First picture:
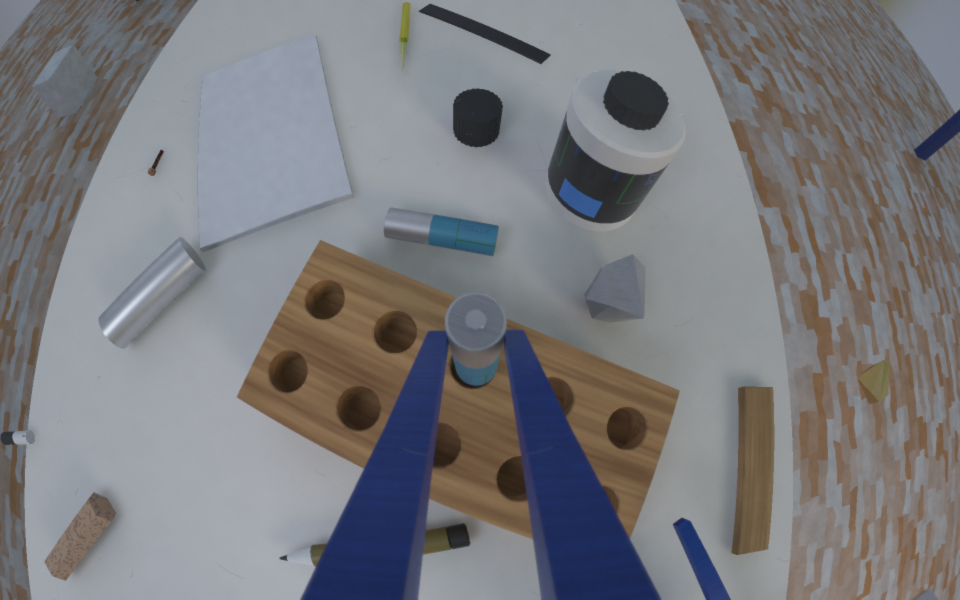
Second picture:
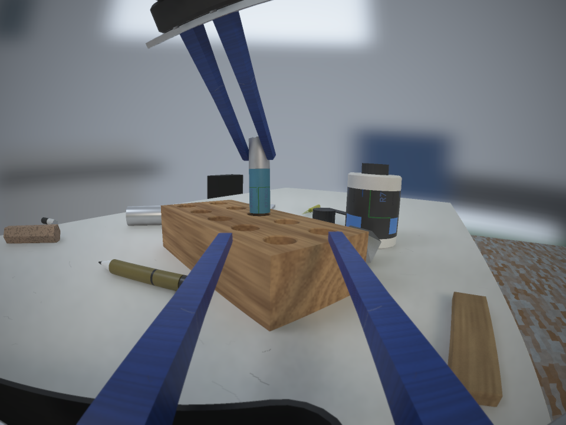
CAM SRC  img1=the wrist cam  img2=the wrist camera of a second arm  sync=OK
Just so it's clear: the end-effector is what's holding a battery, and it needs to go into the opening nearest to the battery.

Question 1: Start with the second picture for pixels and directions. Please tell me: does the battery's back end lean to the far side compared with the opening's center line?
yes
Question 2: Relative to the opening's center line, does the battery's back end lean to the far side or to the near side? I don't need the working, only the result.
far side
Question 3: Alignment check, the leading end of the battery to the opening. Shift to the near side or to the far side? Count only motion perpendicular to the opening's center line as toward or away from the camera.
far side
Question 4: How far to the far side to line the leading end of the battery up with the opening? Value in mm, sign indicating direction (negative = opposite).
+0.8
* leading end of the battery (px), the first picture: (476, 365)
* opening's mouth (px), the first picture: (472, 365)
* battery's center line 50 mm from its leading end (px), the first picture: (476, 334)
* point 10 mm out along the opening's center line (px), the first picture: (473, 361)
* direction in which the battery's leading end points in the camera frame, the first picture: [-0.01, 0.34, 0.94]
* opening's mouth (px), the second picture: (258, 213)
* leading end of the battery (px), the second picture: (260, 212)
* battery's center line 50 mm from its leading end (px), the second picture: (259, 155)
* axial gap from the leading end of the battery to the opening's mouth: 1.4 mm
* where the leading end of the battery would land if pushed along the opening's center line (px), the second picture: (260, 214)
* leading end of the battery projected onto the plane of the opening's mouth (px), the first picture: (476, 365)
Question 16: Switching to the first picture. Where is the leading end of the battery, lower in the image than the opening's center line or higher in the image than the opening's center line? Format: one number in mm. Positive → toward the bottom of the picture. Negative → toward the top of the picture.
+0.1
